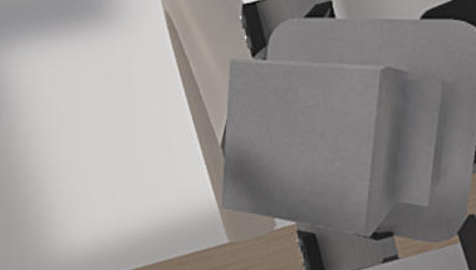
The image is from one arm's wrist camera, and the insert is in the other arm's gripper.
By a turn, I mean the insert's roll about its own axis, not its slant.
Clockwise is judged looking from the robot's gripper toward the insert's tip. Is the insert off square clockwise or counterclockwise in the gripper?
counterclockwise

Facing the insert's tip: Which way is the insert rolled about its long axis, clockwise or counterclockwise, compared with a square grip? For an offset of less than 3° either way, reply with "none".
clockwise

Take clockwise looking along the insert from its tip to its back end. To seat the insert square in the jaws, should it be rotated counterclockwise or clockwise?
counterclockwise

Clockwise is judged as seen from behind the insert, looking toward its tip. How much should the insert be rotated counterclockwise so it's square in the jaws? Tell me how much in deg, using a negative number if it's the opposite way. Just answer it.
-20
